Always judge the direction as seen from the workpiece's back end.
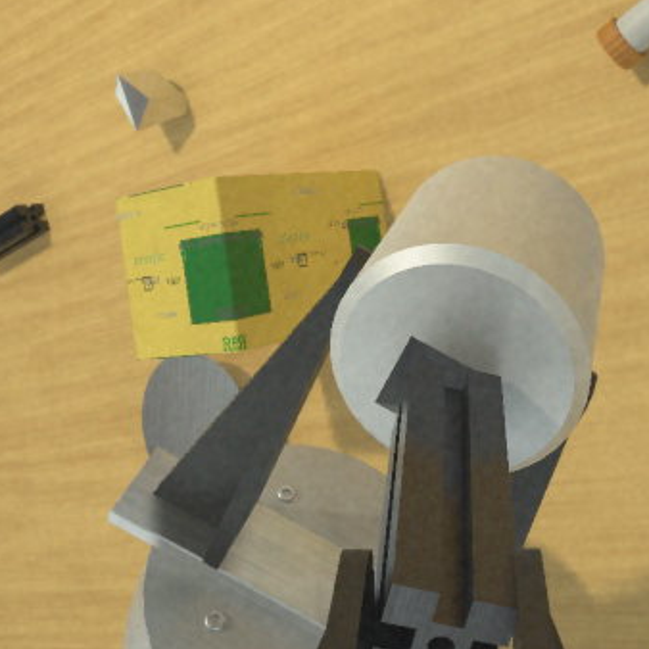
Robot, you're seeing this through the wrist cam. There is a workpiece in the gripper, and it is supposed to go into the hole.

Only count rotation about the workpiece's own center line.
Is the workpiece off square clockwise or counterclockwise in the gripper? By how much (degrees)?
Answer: clockwise, 15°
